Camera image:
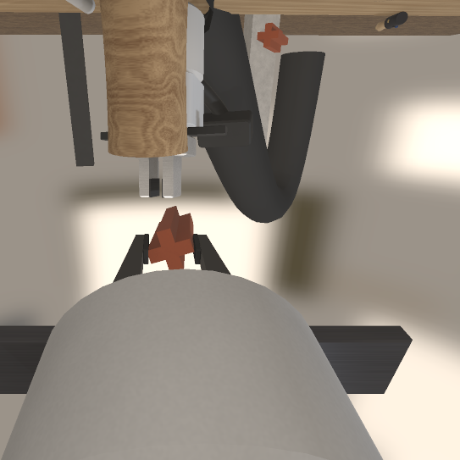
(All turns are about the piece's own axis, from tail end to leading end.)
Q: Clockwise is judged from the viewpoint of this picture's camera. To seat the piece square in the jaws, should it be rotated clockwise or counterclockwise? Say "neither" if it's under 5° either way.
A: Clockwise
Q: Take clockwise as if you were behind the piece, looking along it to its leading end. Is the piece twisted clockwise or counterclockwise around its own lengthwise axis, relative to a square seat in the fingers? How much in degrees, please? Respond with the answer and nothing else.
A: Counterclockwise, 18°
